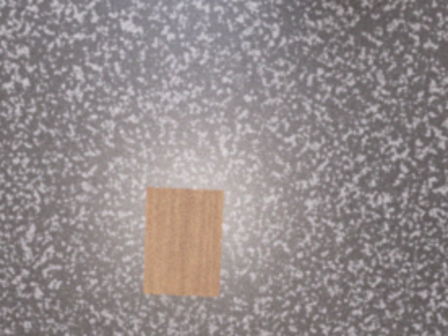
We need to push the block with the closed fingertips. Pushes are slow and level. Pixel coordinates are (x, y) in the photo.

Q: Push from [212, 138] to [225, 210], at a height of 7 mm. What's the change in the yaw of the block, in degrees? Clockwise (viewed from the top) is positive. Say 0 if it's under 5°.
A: 19
